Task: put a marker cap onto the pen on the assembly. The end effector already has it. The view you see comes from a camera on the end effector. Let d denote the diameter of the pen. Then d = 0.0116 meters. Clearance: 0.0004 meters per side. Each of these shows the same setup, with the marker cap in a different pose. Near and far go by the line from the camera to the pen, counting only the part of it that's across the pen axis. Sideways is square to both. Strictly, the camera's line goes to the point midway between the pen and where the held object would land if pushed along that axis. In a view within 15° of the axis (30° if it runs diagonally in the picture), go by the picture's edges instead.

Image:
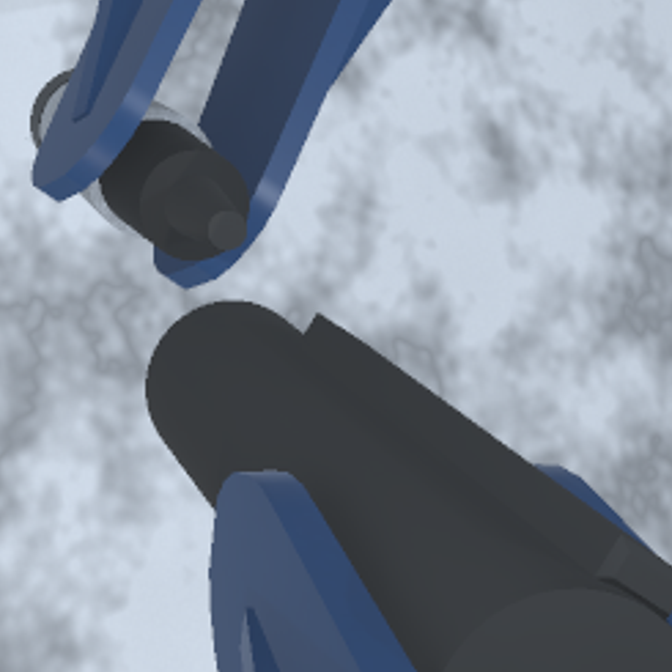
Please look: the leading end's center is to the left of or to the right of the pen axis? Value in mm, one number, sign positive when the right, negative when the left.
0

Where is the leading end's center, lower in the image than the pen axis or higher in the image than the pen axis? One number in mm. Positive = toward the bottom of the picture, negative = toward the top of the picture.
+13

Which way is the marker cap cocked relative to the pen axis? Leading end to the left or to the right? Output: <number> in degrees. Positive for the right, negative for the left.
-0.3
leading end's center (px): (229, 385)
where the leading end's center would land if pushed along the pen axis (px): (224, 380)
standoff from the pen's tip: 1 mm

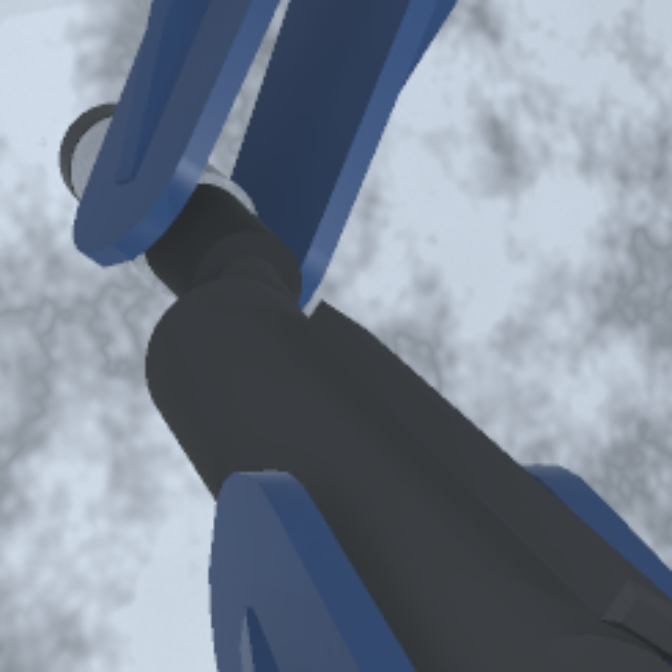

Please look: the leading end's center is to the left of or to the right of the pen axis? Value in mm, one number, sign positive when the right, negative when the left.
-5

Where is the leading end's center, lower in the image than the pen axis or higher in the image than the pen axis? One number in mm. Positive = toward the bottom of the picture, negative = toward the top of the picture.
+3

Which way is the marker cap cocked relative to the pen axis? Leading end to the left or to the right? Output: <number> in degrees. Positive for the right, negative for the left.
+1.1
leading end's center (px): (229, 361)
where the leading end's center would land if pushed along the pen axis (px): (228, 360)
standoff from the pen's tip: 0 mm

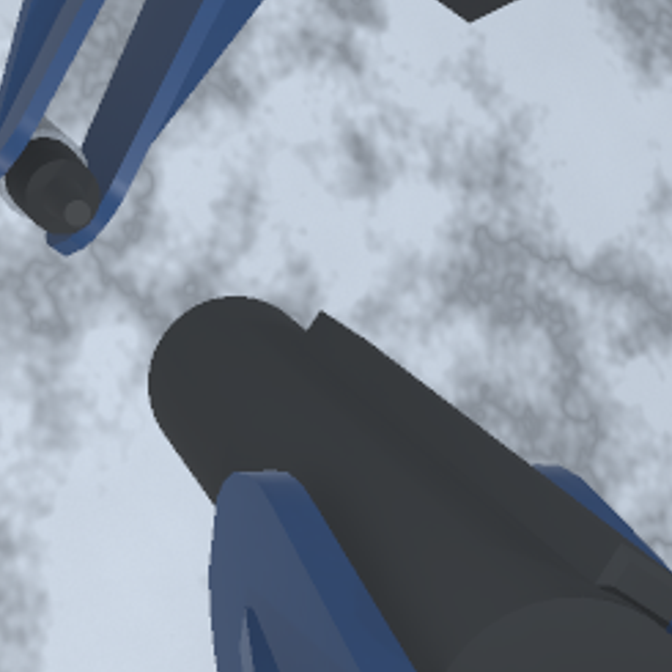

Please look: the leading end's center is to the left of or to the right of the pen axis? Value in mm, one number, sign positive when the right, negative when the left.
0

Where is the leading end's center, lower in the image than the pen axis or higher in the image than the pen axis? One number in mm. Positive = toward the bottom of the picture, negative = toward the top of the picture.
0

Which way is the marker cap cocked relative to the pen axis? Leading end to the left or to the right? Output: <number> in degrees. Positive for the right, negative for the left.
0.0
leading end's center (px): (231, 380)
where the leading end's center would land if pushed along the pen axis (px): (77, 213)
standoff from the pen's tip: 64 mm

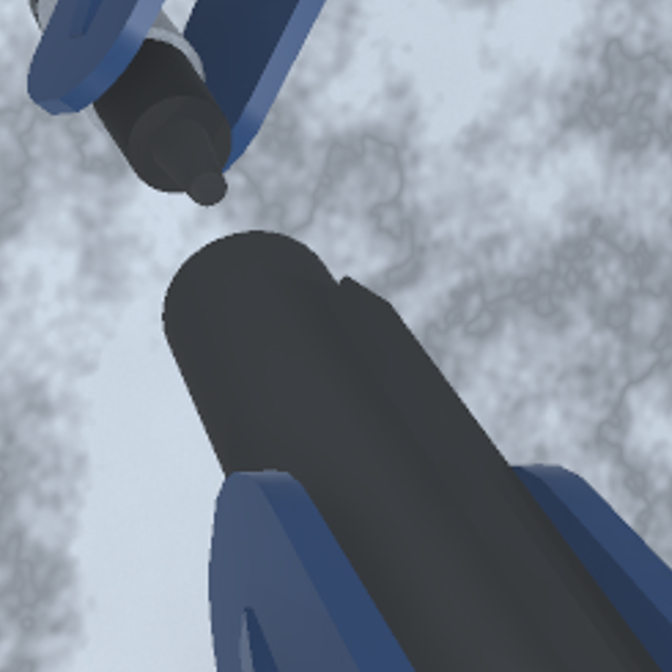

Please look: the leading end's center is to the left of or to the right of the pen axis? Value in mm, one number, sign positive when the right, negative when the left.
-3

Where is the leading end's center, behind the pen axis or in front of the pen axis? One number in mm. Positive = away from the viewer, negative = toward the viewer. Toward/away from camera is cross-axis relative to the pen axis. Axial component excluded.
+5

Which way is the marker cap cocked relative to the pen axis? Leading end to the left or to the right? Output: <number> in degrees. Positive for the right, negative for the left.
+1.2
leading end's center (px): (247, 308)
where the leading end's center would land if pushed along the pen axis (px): (207, 240)
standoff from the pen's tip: 12 mm

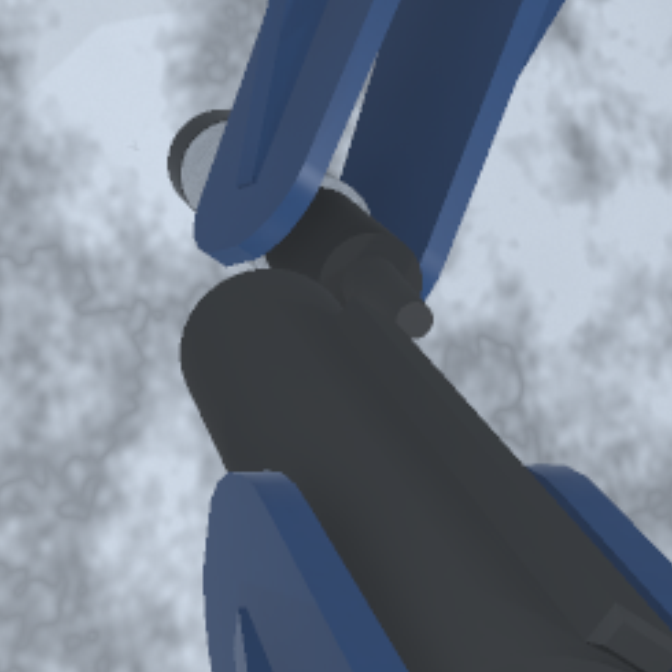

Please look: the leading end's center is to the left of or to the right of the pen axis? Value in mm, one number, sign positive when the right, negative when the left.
-16

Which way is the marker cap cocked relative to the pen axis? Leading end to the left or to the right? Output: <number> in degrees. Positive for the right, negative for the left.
+4.2
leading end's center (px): (265, 350)
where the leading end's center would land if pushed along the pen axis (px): (240, 321)
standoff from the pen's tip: 7 mm
